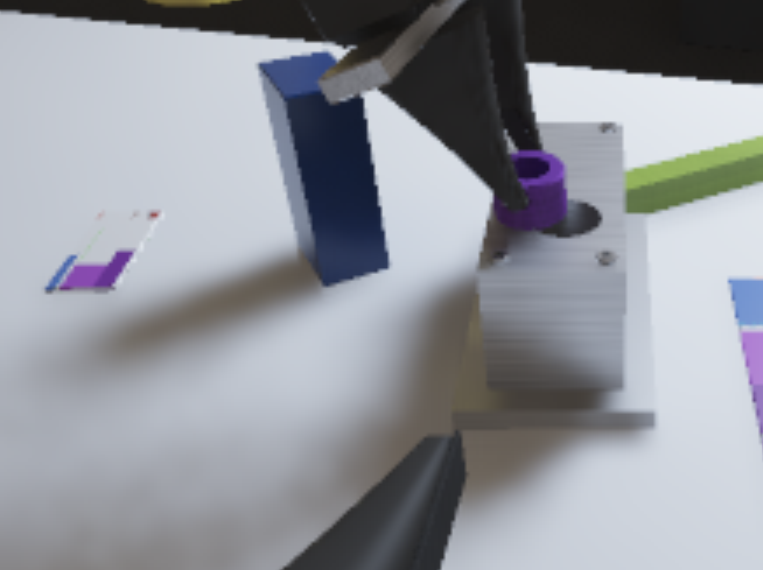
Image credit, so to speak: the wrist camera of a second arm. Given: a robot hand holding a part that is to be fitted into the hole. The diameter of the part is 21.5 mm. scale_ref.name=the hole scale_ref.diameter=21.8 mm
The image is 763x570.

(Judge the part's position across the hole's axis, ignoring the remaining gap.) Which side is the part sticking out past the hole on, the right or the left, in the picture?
left
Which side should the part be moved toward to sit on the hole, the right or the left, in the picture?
right
